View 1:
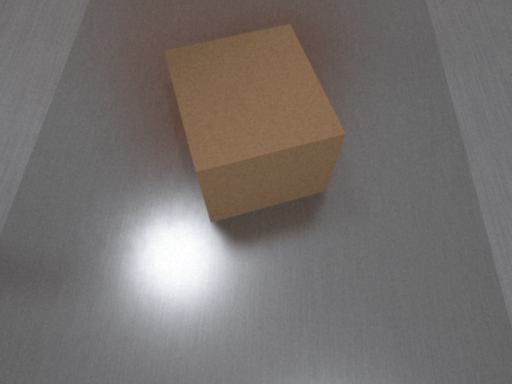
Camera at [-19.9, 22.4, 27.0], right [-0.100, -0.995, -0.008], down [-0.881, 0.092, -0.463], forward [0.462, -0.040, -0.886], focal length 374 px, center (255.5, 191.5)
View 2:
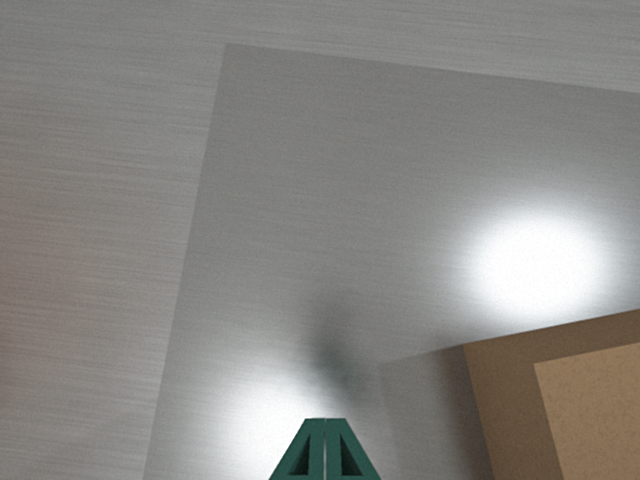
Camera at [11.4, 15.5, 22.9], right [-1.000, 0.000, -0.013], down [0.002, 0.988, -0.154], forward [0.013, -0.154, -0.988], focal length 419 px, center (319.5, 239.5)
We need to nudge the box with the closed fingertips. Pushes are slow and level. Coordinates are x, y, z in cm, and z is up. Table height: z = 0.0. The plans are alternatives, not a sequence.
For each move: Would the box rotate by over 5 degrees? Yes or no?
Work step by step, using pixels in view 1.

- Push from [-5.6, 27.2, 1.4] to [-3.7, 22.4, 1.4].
Center of mass: [249, 124]
Path: [178, 188] to [238, 161]
Looking along the push, its line passes 1.1 cm right of the center of mass.
Pushing on the right turns it counterclockwise.
Answer: Yes

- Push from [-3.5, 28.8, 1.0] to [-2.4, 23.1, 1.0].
Center of mass: [249, 124]
Path: [160, 169] to [229, 151]
The line of the push goes through the center of mass.
That leaves almost no lever to turn it.
Answer: No
